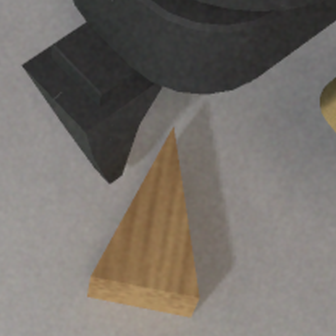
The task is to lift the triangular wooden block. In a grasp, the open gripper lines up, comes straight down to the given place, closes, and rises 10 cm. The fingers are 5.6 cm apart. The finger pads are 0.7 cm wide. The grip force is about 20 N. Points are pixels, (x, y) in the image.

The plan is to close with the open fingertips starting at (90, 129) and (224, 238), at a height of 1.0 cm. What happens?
It's held firmly, and lifts cleanly.
